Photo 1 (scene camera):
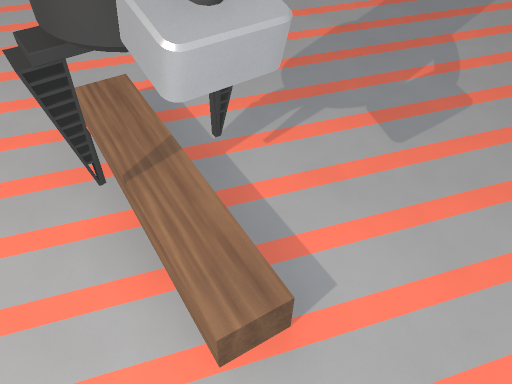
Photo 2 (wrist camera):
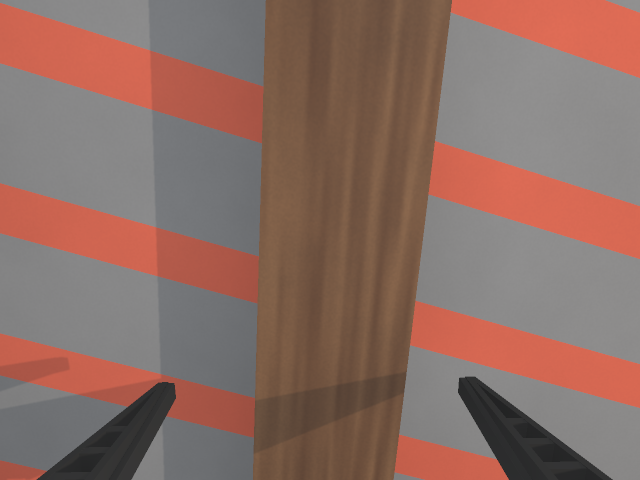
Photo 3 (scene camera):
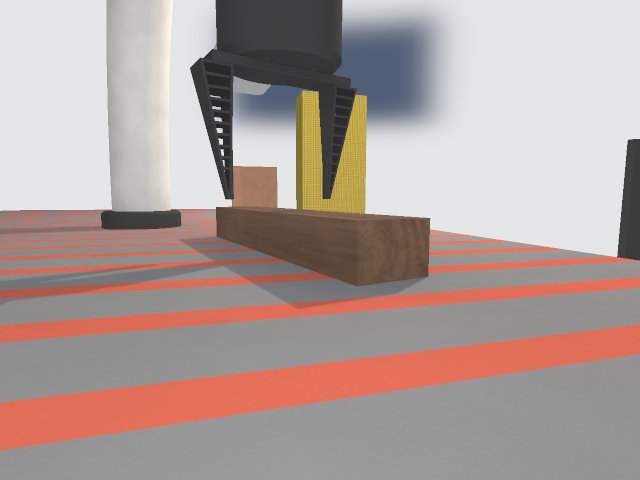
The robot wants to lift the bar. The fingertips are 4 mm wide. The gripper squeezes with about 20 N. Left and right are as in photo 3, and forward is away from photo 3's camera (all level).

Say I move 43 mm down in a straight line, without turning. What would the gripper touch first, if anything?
The table
